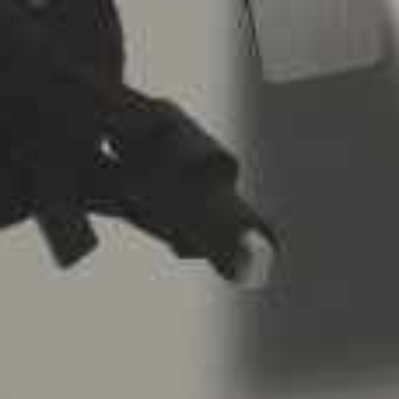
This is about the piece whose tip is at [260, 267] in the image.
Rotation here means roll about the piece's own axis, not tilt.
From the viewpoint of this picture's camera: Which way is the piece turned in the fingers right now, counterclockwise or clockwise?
clockwise
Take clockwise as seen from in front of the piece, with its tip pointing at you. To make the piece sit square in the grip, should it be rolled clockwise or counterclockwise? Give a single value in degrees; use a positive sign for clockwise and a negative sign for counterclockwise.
-28
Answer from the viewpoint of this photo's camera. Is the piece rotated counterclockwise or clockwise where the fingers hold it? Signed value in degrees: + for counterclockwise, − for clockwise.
-28
